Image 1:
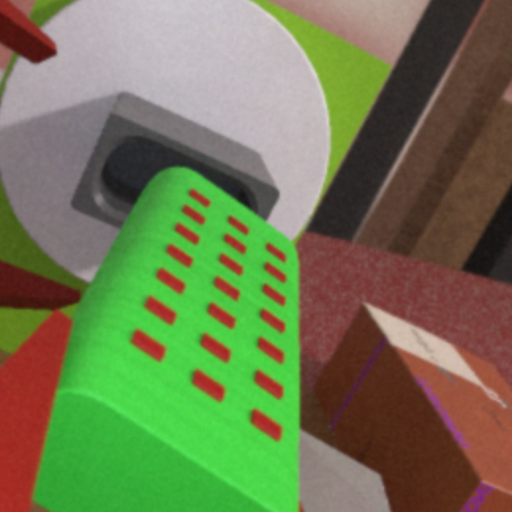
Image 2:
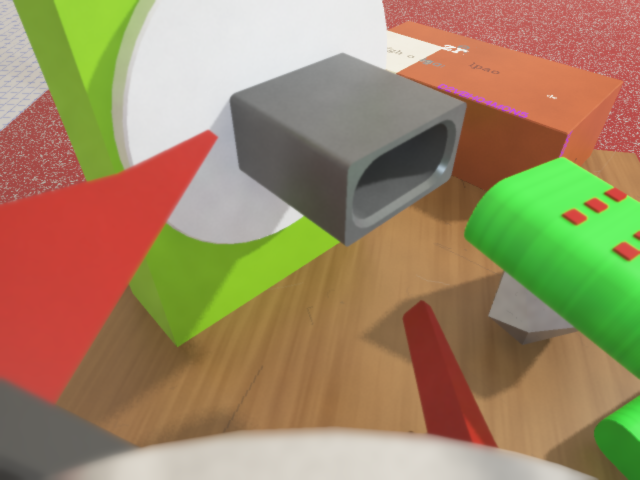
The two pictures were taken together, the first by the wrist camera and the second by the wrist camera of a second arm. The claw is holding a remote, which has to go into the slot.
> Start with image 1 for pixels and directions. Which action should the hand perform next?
Swing the remote's rear end 7.4° to the right and 2.3° toward the top of the picture, pivoting on its tip. Roll it 9.3° anticlockwise, as seen from its rear end. Shift the remote 9.7 mm to the left and 1.8 mm toward the top of the picture. Then slide it straight in.
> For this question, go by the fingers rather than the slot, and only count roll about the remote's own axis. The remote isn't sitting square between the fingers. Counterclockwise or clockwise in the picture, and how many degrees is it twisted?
Counterclockwise, 7.5°
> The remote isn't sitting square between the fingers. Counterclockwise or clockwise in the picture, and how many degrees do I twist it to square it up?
Clockwise, 7.5°
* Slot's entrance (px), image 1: [175, 197]
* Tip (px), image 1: [217, 234]
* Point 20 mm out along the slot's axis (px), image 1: [175, 217]
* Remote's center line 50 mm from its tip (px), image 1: [196, 321]
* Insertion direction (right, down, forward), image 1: [0.00, -0.49, 0.87]
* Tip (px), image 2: [516, 197]
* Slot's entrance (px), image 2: [407, 173]
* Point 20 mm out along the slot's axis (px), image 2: [466, 205]
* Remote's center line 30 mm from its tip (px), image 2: [623, 271]
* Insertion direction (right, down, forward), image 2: [-0.67, -0.50, 0.54]
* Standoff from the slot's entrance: 28.3 mm
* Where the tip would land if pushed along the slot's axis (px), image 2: [429, 153]
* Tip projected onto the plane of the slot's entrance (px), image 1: [212, 204]
